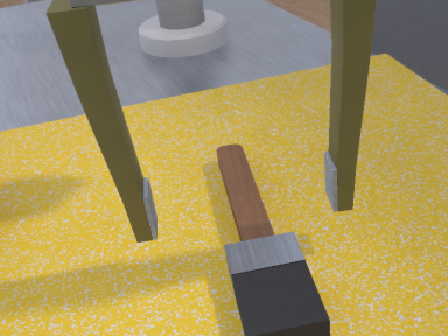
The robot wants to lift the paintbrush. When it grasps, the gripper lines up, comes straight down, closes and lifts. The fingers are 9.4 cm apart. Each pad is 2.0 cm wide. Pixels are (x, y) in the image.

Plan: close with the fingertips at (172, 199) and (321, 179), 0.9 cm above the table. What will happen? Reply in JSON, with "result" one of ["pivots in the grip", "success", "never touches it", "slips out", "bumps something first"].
{"result": "success"}
